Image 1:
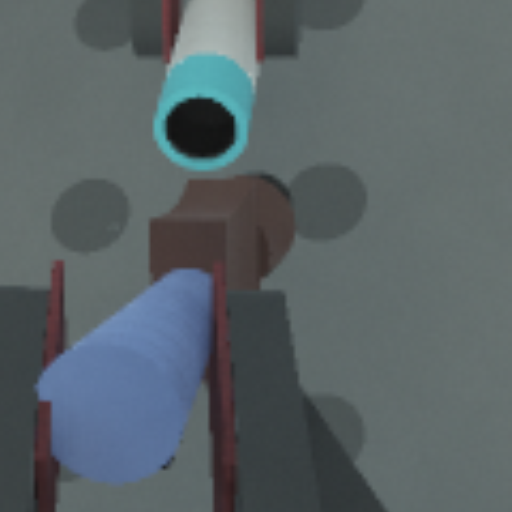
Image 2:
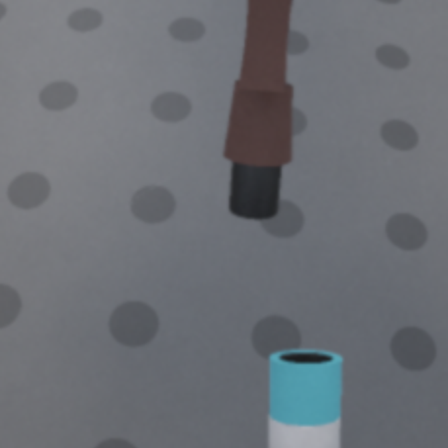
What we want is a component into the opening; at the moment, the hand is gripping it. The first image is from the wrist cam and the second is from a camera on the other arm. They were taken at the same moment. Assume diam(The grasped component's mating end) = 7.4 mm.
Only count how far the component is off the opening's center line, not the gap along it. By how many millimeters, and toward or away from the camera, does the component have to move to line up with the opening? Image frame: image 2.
3 mm away from the camera.
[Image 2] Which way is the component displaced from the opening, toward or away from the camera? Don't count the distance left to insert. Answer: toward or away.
toward
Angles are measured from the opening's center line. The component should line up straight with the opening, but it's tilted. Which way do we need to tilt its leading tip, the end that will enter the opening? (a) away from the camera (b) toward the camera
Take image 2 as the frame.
b
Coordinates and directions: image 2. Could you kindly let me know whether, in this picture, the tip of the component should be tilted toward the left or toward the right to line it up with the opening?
The tip should be tilted toward the right.
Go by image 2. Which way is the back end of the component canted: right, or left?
It's canted right.
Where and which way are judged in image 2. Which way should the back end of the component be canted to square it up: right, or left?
It should be canted left.
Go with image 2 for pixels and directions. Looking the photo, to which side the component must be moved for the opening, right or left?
Right
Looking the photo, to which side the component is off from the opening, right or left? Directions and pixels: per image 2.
Left
